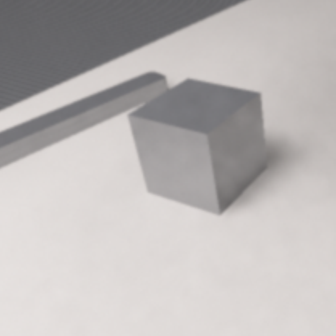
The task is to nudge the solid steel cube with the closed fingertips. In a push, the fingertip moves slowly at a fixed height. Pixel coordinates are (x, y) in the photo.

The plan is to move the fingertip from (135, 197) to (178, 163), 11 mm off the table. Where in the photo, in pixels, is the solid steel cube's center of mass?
(203, 143)

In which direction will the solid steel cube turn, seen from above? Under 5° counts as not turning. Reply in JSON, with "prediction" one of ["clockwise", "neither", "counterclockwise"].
{"prediction": "clockwise"}
